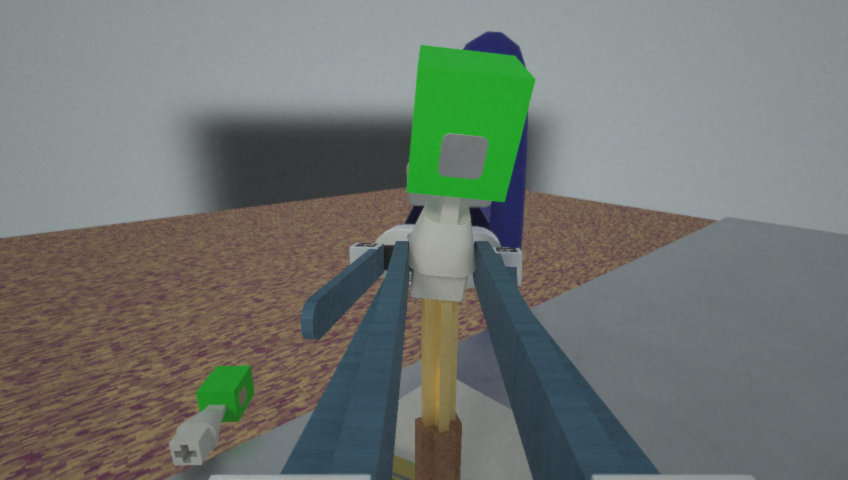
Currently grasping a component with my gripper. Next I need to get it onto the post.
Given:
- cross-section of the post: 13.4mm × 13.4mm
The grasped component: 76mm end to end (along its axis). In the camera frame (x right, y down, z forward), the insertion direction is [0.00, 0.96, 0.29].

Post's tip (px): (440,295)
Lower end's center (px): (436,282)
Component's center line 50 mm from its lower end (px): (456,155)
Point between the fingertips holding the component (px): (441,256)
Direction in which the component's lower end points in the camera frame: [-0.10, 0.81, 0.57]
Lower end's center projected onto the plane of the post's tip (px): (436,296)

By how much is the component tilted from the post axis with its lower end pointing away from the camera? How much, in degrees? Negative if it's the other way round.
+18

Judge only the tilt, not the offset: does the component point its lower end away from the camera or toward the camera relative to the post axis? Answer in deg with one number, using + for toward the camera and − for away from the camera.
-18

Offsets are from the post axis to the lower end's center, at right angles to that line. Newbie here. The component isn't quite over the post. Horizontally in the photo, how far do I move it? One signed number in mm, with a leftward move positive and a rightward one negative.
-1.4 mm

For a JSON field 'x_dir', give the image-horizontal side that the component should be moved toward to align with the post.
right

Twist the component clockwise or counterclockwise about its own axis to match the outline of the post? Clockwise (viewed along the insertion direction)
Counterclockwise

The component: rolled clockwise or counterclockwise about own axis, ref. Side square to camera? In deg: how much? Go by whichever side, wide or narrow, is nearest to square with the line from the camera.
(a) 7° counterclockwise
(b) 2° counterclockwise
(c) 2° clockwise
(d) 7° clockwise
a

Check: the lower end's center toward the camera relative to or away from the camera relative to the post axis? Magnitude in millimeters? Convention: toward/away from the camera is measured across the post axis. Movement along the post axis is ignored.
Toward, 1.1 mm

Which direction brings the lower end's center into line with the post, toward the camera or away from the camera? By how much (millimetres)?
Away, 1.1 mm
